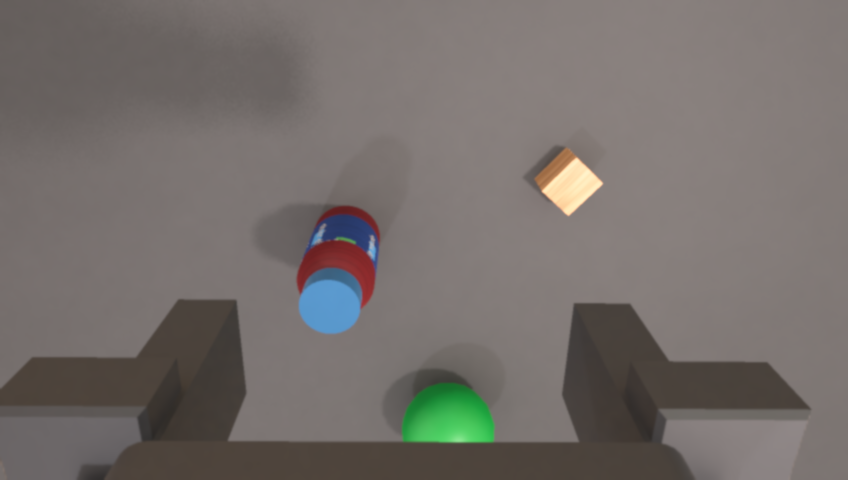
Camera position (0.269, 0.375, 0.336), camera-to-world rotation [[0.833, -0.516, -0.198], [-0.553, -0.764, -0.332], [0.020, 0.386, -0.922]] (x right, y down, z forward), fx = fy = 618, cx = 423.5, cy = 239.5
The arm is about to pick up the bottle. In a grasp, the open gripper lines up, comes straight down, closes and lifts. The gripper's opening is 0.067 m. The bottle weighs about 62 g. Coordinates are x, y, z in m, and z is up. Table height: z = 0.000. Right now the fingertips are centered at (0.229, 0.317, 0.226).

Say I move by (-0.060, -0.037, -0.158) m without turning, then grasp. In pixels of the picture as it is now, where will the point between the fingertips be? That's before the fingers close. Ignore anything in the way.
(347, 282)

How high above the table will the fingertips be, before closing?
0.068 m

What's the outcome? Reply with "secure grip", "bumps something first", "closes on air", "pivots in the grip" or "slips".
secure grip

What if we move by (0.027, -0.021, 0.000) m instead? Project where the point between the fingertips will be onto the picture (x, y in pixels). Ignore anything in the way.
(569, 356)

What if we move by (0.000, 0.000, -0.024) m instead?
(406, 293)

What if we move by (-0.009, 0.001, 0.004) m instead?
(366, 376)

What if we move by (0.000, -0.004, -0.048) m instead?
(414, 263)

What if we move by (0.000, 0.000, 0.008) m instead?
(405, 369)

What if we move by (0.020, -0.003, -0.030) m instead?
(482, 250)

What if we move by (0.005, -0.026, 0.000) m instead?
(489, 420)

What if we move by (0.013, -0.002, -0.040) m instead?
(450, 245)
